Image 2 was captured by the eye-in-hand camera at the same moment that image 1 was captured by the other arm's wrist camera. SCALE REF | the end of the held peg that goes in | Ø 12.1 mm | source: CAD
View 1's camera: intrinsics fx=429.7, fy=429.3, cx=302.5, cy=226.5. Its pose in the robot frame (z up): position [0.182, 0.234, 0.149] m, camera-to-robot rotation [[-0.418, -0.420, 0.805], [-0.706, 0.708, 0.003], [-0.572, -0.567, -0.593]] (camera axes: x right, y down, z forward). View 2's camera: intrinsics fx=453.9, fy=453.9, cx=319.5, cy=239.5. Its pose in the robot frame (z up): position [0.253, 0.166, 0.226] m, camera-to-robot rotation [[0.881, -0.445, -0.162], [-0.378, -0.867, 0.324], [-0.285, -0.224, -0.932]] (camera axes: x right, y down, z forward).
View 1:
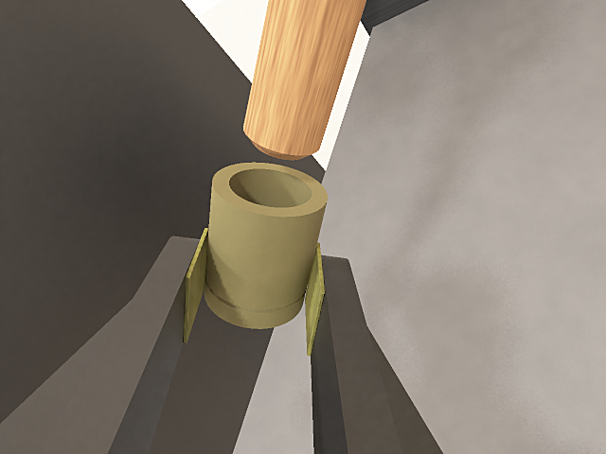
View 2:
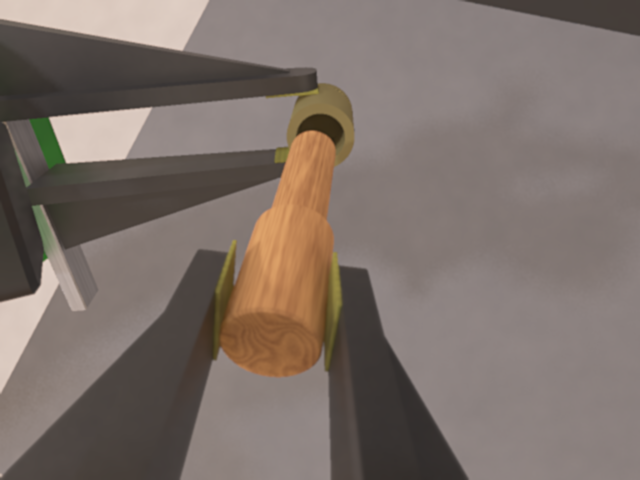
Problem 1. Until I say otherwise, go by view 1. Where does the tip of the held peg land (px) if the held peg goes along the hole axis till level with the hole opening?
(272, 191)
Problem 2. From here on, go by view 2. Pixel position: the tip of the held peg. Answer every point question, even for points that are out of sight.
(313, 149)
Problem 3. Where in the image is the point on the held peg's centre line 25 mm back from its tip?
(302, 198)
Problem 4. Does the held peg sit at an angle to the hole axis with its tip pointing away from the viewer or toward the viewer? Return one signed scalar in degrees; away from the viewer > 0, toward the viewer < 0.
-6
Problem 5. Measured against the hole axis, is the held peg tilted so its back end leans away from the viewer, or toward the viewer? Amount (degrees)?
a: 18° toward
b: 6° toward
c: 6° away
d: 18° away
c
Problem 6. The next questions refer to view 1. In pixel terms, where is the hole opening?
(271, 186)
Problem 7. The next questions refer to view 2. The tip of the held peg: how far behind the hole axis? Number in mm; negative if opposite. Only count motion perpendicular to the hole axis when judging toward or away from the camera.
1
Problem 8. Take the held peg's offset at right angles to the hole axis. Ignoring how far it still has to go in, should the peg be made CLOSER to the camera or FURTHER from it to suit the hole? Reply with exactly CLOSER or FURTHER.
CLOSER
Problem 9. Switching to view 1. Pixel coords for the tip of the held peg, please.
(279, 146)
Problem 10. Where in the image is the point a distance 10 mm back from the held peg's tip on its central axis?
(295, 83)
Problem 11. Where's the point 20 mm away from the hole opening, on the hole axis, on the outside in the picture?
(290, 63)
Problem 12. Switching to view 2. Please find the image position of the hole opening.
(320, 137)
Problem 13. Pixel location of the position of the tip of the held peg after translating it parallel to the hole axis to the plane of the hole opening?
(315, 139)
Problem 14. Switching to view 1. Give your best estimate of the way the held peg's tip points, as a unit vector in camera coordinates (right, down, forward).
[-0.26, 0.79, 0.55]
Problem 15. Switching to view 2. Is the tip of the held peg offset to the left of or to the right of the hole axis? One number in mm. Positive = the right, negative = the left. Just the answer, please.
-1
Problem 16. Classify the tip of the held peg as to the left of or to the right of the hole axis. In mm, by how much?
1 mm left
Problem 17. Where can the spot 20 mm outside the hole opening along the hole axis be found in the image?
(317, 165)
